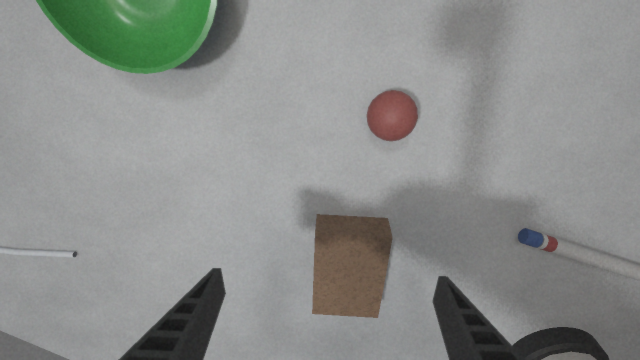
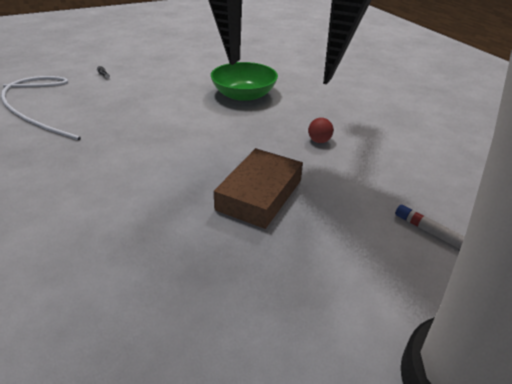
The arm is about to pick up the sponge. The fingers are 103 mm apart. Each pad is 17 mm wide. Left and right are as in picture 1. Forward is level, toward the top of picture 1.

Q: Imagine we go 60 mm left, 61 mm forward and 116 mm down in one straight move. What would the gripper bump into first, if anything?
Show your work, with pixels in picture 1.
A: Path of the gripper's tip: (328, 285) to (248, 97)
Height above the table: 107 mm to -10 mm
After 133 mm, a finger hits the table at (332, 97).
Answer: The table
